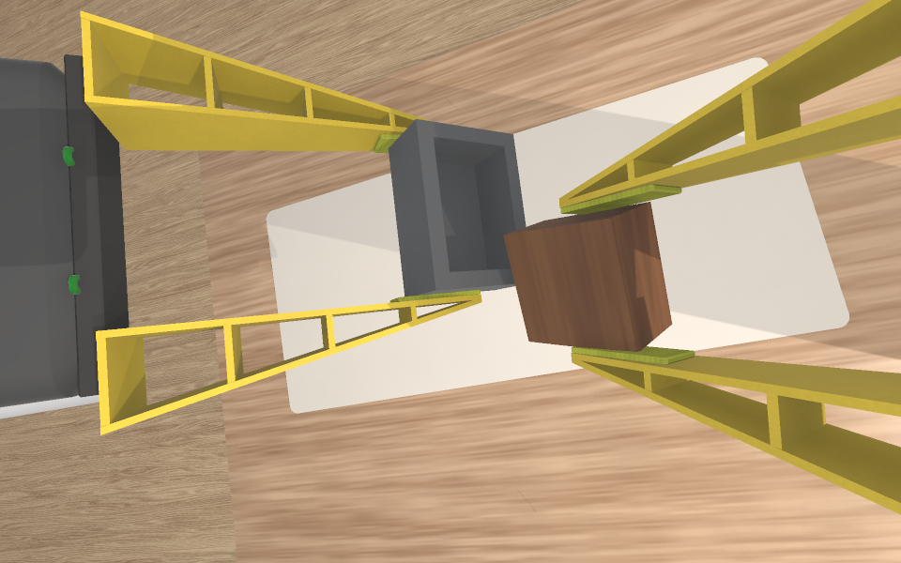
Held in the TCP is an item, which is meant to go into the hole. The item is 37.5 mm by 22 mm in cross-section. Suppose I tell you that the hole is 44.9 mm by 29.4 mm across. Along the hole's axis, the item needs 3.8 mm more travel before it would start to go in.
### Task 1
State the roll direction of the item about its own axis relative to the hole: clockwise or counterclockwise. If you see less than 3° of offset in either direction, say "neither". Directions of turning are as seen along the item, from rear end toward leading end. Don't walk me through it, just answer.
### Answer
counterclockwise
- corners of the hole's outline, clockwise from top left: (433, 136), (504, 146), (520, 268), (449, 272)
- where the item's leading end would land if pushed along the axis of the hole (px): (529, 281)
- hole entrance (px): (478, 204)

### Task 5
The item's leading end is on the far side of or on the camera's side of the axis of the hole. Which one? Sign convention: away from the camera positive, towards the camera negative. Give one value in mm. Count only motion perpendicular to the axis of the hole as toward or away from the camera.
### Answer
11

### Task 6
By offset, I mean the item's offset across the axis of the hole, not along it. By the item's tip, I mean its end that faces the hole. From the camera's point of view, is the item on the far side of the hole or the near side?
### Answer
The far side
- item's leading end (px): (536, 279)
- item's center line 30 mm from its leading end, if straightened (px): (607, 265)

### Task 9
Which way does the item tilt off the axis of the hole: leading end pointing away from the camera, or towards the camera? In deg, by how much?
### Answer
towards, 5°

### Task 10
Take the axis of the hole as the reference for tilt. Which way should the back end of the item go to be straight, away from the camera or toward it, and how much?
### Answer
Toward the camera, 5 degrees.

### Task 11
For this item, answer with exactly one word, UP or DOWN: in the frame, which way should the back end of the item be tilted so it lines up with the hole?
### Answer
UP

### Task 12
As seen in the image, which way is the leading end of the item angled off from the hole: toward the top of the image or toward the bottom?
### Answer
top
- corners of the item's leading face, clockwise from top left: (503, 235), (544, 220), (566, 318), (528, 341)

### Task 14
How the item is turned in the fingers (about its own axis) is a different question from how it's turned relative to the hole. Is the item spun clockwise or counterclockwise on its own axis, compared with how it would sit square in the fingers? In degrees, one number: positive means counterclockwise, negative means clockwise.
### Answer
15
